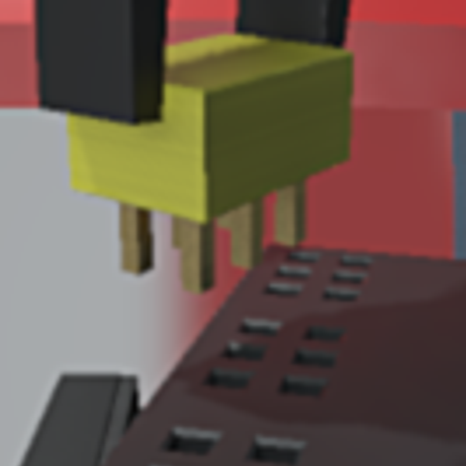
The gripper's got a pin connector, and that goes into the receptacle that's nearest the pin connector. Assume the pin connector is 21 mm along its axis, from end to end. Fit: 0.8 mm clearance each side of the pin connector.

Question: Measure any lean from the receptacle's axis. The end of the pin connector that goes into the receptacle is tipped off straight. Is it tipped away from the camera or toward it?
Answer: away
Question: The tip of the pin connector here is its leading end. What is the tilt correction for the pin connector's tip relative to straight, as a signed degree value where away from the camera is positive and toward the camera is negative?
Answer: -6°
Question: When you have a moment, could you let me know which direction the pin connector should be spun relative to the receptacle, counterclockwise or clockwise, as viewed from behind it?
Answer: Counterclockwise
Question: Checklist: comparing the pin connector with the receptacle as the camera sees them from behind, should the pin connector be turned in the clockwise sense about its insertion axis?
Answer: No
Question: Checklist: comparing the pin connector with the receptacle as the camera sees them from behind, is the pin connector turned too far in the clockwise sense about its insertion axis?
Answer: Yes
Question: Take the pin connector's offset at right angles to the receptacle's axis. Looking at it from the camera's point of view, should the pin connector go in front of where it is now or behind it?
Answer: behind
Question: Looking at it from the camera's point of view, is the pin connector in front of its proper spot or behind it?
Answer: front
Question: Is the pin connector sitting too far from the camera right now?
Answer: No
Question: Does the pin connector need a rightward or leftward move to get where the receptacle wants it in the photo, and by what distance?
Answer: Rightward, 7.1 mm
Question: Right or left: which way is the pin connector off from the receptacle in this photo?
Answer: It's off to the left.
